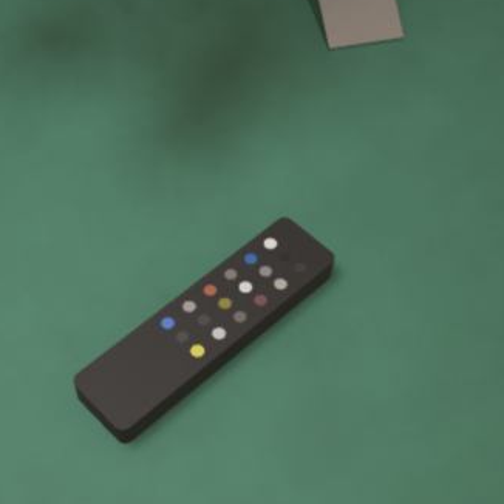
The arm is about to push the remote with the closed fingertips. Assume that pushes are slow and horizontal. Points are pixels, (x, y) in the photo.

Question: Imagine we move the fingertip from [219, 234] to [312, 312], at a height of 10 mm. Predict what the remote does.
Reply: It slides, and turns clockwise by about 35° (seen from above).
